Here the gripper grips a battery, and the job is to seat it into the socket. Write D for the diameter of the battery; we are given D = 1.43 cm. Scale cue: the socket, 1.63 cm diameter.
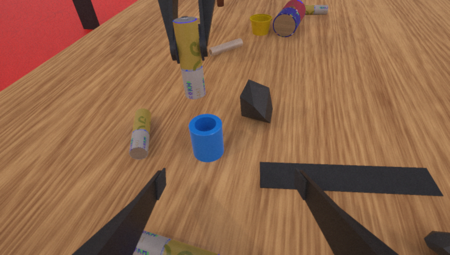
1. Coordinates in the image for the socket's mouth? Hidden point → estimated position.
(205, 123)
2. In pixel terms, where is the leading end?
(195, 94)
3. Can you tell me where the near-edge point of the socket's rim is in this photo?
(206, 131)
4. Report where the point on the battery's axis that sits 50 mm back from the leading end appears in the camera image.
(184, 19)
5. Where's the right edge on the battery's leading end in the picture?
(205, 93)
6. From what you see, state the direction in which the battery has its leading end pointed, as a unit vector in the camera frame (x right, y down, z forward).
[0.07, 0.82, 0.57]
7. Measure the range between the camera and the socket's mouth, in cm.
19.9 cm
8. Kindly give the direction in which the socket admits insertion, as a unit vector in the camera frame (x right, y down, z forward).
[0.05, 0.75, 0.66]
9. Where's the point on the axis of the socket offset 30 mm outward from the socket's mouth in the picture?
(201, 90)
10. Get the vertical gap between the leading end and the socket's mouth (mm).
24.1 mm
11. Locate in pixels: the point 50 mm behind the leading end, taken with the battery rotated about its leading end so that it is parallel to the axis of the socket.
(185, 22)
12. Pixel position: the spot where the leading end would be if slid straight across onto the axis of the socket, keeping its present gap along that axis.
(201, 97)
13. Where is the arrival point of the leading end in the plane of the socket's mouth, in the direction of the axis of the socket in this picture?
(199, 121)
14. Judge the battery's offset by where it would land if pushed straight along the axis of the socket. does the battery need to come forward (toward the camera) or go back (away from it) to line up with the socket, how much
forward, 4.2 mm
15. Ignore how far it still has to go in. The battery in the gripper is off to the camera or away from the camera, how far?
Away from the camera, 4.2 mm.
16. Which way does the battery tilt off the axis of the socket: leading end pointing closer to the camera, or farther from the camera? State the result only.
Closer
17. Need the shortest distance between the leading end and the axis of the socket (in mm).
5.8 mm
